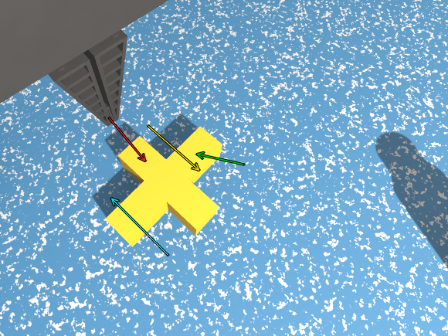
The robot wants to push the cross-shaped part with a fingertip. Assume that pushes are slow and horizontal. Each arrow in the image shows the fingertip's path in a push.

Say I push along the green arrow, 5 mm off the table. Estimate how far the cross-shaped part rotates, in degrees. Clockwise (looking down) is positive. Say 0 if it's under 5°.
-23
